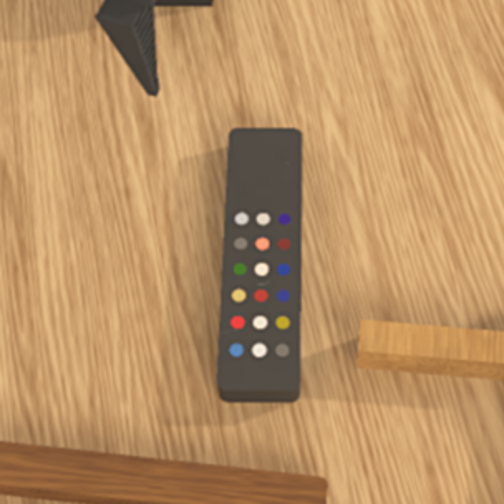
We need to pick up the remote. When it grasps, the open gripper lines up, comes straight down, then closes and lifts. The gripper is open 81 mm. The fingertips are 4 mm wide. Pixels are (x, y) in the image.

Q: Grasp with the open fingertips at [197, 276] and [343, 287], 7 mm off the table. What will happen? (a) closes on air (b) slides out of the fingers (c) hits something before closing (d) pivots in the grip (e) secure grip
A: e
